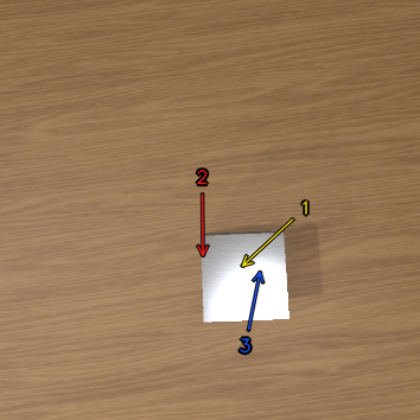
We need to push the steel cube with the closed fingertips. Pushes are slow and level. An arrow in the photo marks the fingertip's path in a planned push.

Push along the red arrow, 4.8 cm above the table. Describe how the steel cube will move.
It slides, and turns counterclockwise by about 20° (seen from above).
